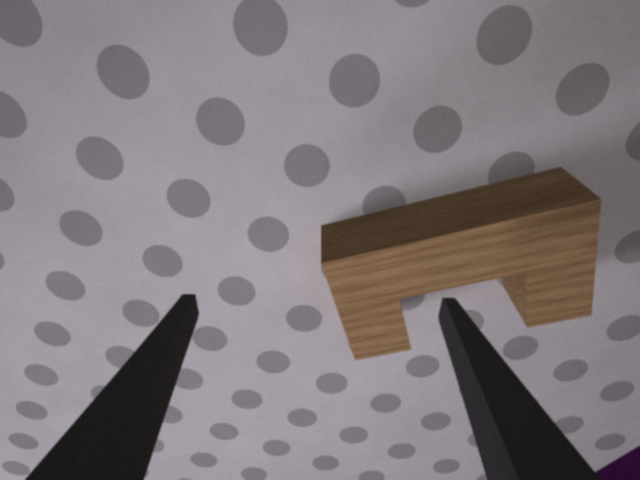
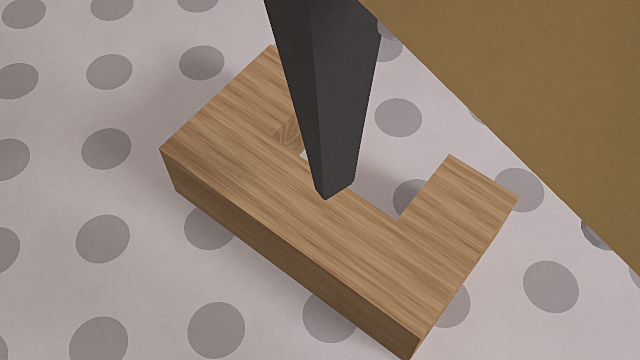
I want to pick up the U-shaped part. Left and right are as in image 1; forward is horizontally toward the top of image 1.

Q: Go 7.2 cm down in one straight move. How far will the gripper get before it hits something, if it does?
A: About 2.5 cm
